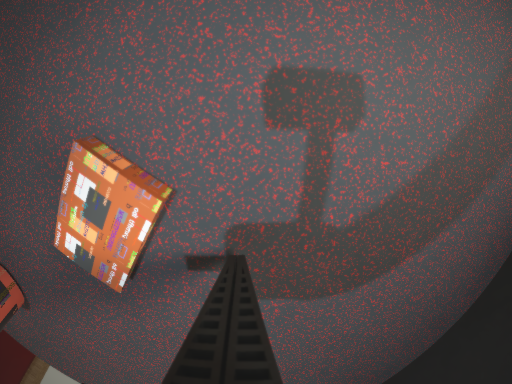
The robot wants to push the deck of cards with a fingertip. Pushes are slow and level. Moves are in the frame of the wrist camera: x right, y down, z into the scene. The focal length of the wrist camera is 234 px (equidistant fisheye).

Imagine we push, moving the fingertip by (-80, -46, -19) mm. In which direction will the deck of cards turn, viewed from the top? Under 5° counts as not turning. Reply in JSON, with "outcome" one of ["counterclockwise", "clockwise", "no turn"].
{"outcome": "counterclockwise"}

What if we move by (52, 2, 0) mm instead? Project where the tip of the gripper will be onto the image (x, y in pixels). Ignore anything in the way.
(318, 260)

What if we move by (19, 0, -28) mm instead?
(269, 273)

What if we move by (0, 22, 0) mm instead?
(238, 289)
